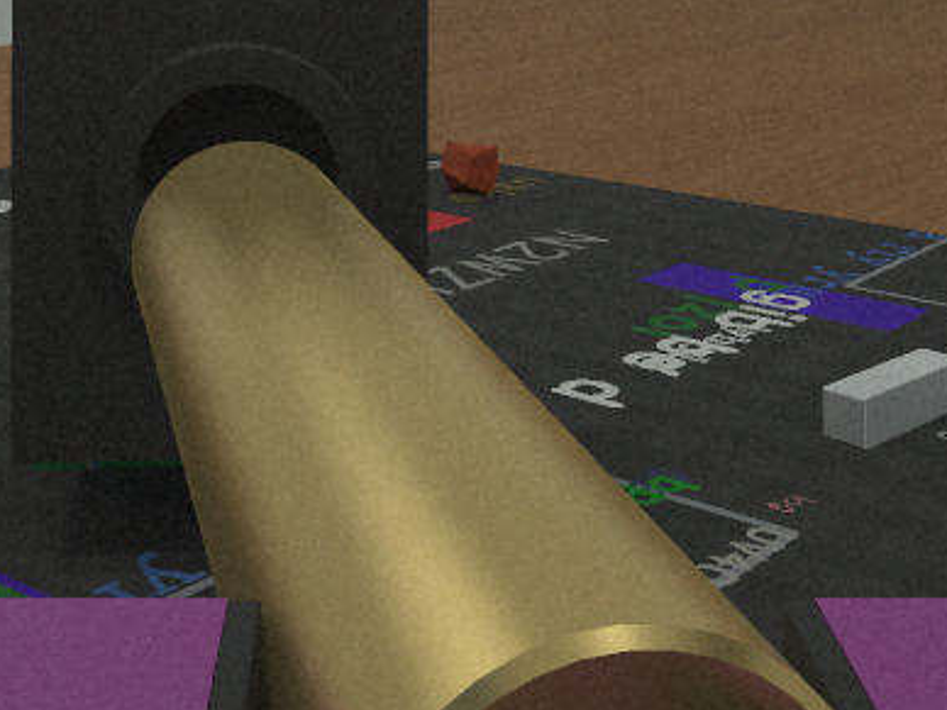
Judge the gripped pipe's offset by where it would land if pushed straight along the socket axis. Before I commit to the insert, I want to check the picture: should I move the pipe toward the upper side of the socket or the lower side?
Move it toward the lower side in the picture.
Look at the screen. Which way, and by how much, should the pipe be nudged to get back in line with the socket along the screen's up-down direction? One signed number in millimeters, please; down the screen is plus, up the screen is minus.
+0.6 mm
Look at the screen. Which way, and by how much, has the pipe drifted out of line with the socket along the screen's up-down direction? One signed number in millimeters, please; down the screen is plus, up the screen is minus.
-0.6 mm
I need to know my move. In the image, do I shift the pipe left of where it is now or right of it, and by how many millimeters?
Left of it, 1.2 mm
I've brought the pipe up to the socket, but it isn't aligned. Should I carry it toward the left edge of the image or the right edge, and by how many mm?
The left edge, 1.2 mm
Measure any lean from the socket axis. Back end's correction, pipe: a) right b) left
b
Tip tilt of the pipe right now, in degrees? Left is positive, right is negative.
+8°
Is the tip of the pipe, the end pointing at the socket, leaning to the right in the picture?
No
